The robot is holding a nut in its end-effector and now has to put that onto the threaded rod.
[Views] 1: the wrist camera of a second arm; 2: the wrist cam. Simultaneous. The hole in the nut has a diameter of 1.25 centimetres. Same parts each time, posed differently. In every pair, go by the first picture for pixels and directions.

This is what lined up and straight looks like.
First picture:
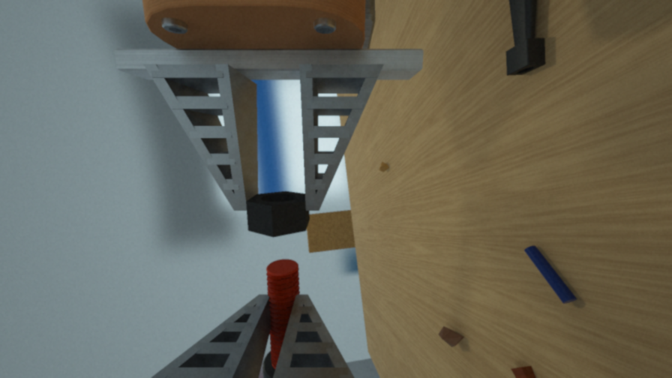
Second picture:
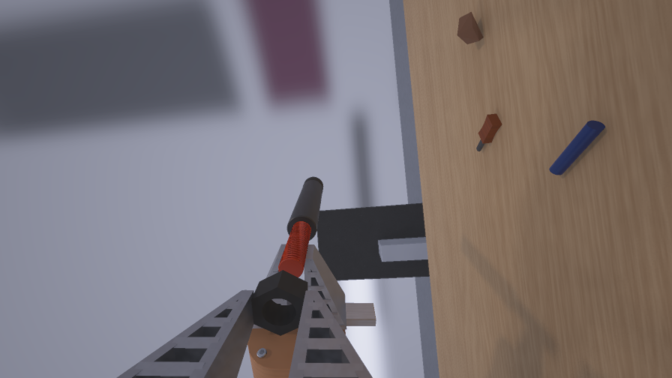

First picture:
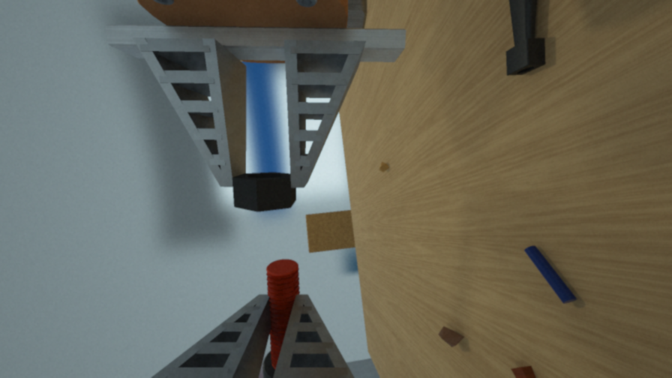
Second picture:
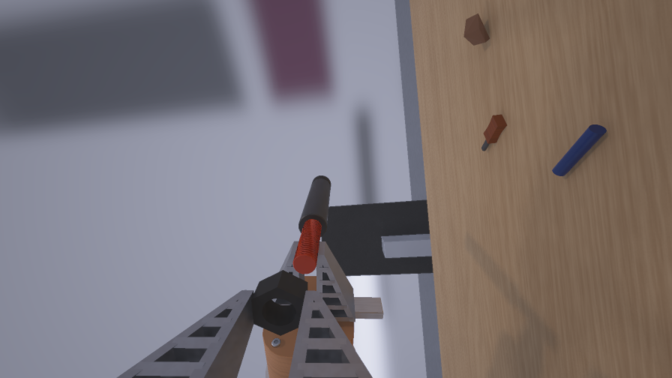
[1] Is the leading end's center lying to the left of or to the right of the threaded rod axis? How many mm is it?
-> left, 4.3 mm

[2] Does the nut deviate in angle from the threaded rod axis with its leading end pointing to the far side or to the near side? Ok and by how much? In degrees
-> near side, 1 degree

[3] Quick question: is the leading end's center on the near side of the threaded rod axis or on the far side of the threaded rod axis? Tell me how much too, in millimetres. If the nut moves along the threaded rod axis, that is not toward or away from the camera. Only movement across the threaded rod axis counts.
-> far side, 3.9 mm

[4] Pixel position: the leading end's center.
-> (267, 203)

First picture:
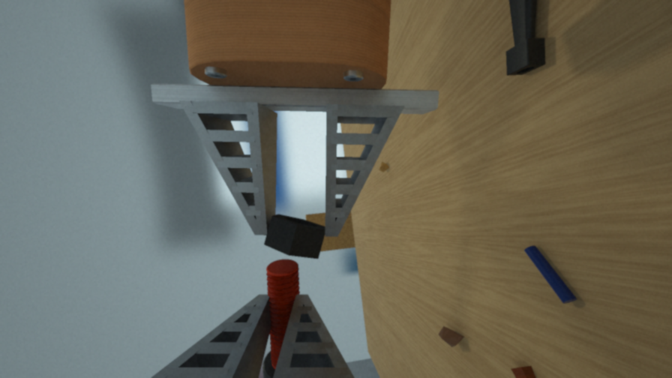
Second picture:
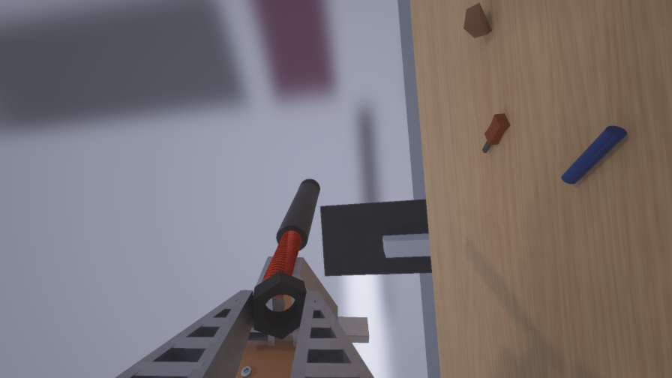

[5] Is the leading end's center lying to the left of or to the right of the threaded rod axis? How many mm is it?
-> right, 4.1 mm

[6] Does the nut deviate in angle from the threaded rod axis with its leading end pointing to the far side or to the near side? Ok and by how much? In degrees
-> near side, 11 degrees

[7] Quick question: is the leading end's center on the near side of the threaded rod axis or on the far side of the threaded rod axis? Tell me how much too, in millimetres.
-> 0.0 mm

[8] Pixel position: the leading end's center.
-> (293, 248)

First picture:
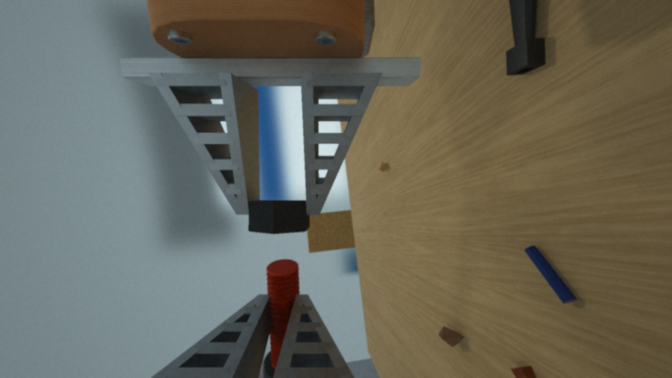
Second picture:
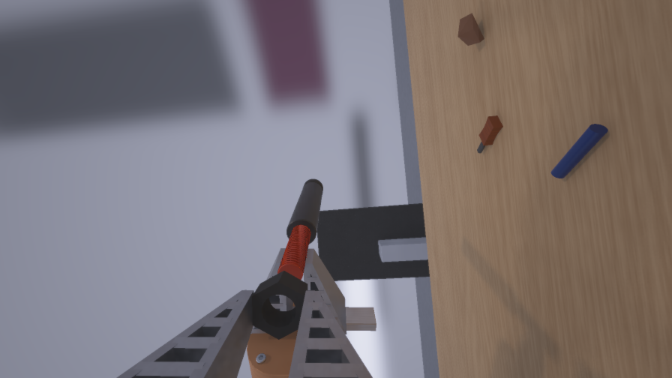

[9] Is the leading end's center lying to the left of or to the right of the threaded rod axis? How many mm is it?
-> 0.0 mm

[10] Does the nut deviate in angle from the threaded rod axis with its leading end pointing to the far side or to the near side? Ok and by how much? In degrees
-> near side, 12 degrees

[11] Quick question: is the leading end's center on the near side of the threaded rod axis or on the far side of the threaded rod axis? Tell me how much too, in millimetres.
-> 0.0 mm

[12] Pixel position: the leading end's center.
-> (280, 229)

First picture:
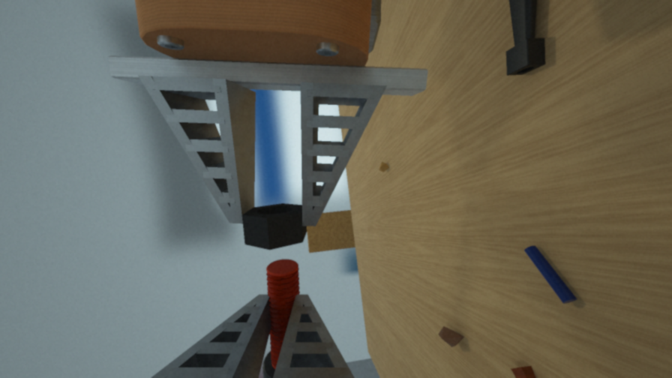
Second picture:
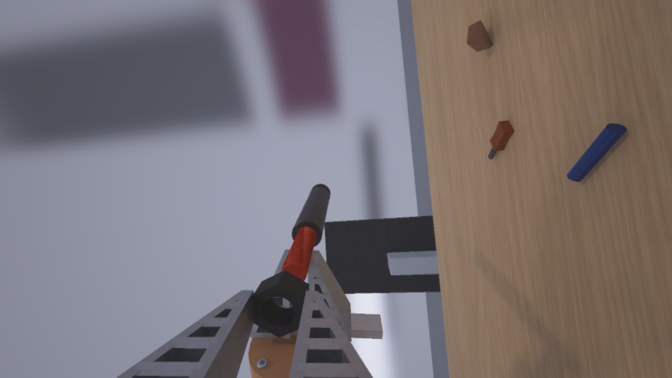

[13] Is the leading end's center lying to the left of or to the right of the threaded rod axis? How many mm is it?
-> left, 1.2 mm

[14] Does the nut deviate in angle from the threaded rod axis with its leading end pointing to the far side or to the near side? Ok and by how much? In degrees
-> near side, 3 degrees

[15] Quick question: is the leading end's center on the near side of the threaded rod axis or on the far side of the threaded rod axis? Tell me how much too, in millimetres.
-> near side, 1.2 mm

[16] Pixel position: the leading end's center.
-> (277, 238)
